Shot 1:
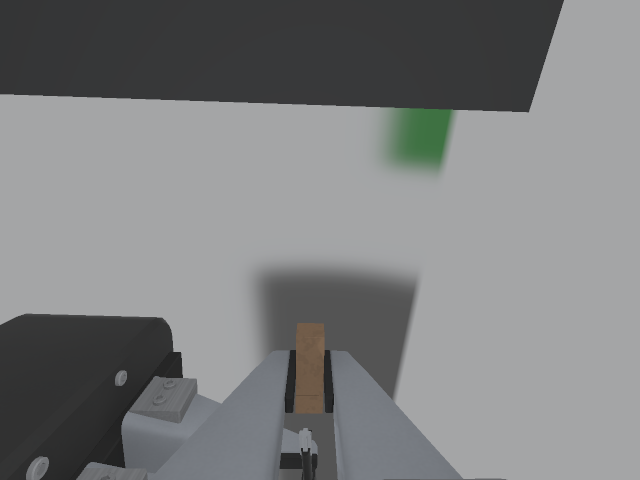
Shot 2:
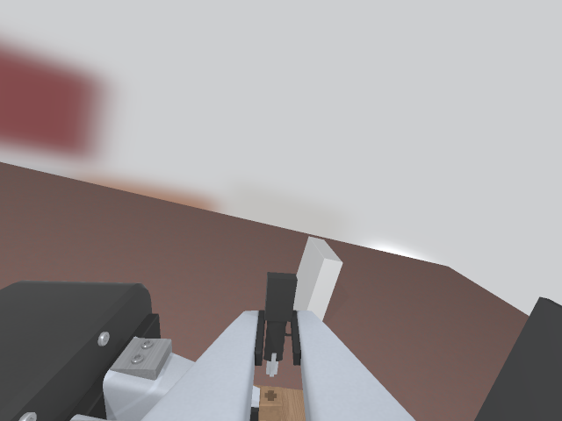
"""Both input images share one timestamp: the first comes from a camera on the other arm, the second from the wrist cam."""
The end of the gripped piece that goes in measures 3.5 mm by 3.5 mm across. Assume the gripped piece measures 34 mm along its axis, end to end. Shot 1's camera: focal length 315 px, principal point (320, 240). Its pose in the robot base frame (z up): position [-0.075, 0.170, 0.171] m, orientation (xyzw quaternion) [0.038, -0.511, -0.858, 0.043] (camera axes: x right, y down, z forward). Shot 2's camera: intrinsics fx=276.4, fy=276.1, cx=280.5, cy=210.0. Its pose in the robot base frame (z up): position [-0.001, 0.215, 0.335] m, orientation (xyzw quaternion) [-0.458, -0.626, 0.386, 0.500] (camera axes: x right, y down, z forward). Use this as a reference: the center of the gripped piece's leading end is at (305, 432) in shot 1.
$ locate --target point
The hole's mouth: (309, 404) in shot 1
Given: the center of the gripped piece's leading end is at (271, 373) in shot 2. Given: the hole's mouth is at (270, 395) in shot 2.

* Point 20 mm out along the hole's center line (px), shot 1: (308, 459)
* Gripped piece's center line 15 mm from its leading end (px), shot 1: (307, 468)
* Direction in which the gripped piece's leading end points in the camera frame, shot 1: [-0.03, -0.95, -0.32]
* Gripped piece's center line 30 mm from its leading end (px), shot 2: (280, 287)
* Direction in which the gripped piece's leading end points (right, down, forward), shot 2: [-0.10, 0.98, 0.16]
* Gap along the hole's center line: 10 mm
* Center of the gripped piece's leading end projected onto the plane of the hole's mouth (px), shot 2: (270, 398)
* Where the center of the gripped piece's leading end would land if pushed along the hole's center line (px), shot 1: (305, 404)

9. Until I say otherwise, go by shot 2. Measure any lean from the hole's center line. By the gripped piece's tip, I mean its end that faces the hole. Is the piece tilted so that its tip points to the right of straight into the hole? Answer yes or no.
no

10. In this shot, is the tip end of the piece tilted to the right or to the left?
It's tilted to the left.

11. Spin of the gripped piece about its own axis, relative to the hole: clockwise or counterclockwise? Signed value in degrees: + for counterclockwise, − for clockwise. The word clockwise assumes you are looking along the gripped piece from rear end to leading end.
4

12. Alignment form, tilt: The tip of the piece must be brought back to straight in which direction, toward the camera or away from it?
The tip must be brought back 3° away from the camera.

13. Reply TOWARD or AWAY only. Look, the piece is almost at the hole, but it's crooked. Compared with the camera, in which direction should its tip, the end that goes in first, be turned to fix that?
AWAY

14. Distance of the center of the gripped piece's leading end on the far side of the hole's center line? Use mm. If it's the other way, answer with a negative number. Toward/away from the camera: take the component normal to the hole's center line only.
-1
